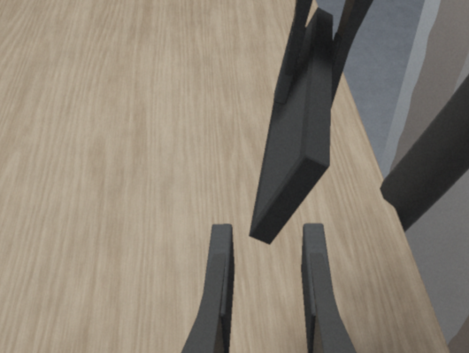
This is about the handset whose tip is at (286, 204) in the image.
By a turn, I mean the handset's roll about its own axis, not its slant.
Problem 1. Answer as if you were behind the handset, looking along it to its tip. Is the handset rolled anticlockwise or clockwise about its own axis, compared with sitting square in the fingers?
Anticlockwise
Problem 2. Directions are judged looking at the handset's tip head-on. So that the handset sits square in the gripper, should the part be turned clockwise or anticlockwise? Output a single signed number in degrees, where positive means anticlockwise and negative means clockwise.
+13
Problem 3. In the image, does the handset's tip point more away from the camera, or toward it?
Toward
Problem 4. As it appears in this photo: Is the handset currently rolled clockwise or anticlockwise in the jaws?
Clockwise
